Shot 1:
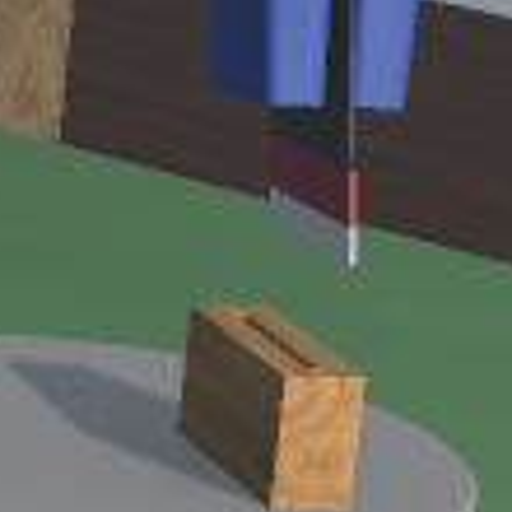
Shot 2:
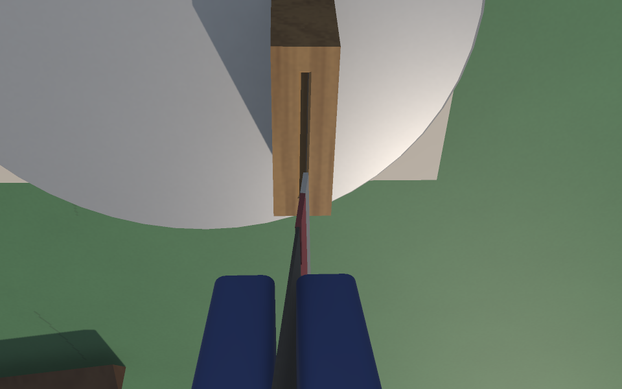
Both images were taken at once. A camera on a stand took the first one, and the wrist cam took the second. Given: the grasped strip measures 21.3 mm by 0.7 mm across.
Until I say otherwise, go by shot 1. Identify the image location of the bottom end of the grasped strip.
(312, 243)

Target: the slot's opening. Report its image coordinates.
(275, 340)

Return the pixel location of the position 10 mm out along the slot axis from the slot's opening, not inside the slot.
(286, 249)

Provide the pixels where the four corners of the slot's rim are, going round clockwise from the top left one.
(236, 314), (245, 314), (316, 366), (307, 366)

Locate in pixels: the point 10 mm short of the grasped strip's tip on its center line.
(311, 151)

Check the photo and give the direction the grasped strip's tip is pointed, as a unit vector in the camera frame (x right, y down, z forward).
[0.02, 0.98, 0.18]

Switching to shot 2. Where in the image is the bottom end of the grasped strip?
(307, 234)

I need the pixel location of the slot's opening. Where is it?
(303, 139)

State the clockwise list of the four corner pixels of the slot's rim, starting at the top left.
(301, 73), (309, 73), (306, 196), (299, 197)

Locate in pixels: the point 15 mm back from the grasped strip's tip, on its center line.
(295, 321)

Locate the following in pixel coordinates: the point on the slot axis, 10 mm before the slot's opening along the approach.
(306, 185)

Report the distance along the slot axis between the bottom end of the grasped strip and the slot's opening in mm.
12.3 mm

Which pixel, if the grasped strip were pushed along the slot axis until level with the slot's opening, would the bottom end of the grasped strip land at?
(304, 175)

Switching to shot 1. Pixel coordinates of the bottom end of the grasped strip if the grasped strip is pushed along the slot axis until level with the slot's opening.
(299, 356)

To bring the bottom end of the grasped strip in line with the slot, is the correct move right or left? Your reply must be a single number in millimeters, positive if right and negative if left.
-2.7

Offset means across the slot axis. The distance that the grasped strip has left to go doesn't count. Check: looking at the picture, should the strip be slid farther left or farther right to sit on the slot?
Farther left

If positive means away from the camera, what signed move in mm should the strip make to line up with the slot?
+6.1 mm

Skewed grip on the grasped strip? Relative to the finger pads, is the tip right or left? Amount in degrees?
7° right

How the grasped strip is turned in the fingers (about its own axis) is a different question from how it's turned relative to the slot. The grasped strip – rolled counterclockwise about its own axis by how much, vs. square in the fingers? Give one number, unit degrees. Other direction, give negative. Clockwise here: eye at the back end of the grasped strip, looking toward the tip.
2

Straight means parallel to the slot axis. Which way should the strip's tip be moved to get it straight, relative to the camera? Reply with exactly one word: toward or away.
toward

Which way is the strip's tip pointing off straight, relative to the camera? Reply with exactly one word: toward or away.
away

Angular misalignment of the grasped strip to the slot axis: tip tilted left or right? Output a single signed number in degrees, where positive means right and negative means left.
7

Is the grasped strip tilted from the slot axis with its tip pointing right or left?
Right

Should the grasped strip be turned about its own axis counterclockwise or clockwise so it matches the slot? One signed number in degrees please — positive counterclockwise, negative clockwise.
-2
